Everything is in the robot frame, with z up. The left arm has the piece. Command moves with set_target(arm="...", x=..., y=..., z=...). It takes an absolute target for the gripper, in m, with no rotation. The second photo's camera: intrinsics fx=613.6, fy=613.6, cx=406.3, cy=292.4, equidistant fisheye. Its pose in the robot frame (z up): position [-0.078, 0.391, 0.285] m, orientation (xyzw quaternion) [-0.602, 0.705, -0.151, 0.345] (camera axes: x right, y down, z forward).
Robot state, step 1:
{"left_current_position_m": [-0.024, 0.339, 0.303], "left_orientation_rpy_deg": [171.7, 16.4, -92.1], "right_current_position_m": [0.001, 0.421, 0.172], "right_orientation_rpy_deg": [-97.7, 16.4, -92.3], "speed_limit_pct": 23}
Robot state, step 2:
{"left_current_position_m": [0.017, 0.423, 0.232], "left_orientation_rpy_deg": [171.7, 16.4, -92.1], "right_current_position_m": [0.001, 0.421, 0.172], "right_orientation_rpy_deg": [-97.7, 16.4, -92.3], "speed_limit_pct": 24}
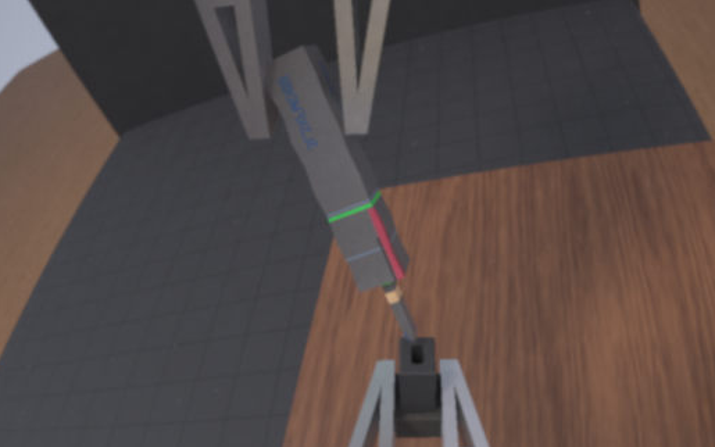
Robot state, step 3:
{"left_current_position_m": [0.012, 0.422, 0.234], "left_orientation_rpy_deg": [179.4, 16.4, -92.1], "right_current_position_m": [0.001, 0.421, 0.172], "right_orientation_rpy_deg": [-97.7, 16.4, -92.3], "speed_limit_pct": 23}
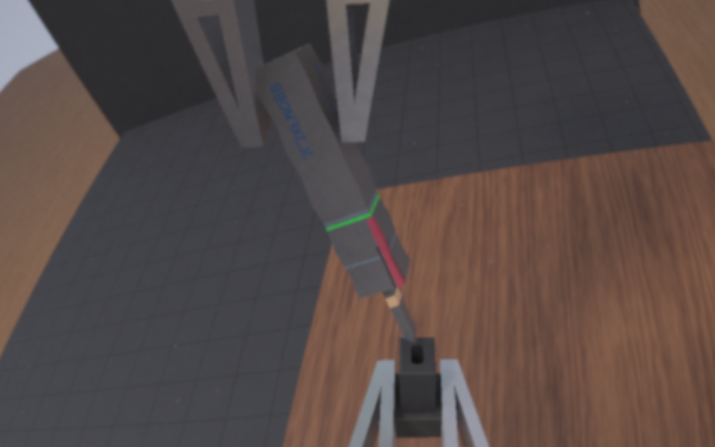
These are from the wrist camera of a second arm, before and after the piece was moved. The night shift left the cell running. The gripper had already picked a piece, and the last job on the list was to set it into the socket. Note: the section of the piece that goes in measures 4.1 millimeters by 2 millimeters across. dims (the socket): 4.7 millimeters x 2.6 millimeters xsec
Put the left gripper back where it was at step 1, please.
set_target(arm="left", x=-0.024, y=0.339, z=0.303)
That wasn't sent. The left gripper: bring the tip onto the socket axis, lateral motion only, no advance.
set_target(arm="left", x=0.011, y=0.421, z=0.234)
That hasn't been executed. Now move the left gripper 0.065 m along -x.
set_target(arm="left", x=-0.053, y=0.422, z=0.234)
